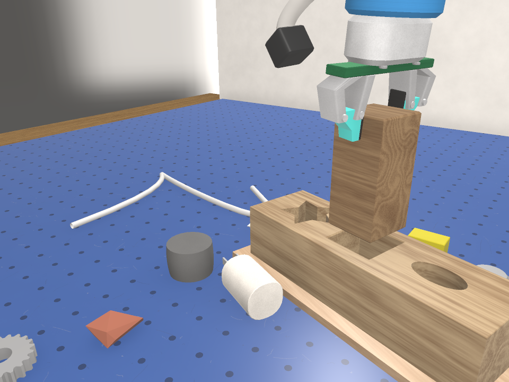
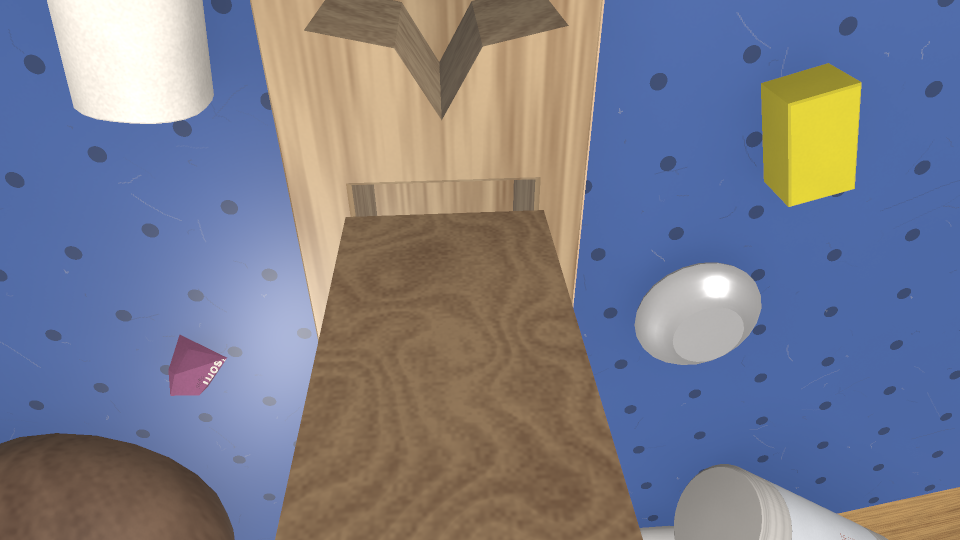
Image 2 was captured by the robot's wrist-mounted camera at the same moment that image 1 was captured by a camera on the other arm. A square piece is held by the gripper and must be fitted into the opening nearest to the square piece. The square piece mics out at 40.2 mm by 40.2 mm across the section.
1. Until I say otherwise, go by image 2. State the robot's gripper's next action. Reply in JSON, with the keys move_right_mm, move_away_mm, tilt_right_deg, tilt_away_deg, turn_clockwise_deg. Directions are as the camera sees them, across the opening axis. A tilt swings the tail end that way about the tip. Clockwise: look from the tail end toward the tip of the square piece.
{"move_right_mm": 0.0, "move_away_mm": 0.0, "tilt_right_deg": 0, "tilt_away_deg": 0, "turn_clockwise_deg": 0}
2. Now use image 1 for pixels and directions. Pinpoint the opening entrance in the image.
[364, 239]
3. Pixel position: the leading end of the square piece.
[366, 226]
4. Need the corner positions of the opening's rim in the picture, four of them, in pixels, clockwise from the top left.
[327, 237], [361, 222], [403, 241], [368, 258]
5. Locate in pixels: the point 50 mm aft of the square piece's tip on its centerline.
[372, 163]
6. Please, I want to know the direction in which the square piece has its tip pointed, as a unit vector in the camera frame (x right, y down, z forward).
[0.01, 0.93, 0.38]
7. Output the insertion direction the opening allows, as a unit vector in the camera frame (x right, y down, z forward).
[0.01, 0.93, 0.38]
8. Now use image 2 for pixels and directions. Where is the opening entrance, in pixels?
[447, 261]
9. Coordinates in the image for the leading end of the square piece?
[448, 289]
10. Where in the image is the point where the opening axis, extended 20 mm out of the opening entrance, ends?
[449, 313]
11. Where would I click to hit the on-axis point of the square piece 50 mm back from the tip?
[456, 476]
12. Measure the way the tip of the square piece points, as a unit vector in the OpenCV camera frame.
[-0.07, -0.57, 0.82]
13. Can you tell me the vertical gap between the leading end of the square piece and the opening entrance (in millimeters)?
11.4 mm
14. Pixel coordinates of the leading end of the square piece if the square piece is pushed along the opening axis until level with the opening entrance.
[447, 261]
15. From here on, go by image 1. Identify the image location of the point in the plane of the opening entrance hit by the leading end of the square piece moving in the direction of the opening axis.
[365, 239]
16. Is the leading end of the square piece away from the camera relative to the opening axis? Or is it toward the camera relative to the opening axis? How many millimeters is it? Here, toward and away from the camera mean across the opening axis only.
0.0 mm
